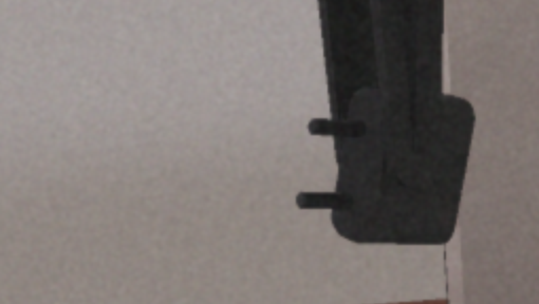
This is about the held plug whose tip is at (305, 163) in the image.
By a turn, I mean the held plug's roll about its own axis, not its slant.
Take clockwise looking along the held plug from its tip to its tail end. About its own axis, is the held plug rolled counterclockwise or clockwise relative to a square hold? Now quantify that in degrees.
Clockwise, 9.0°
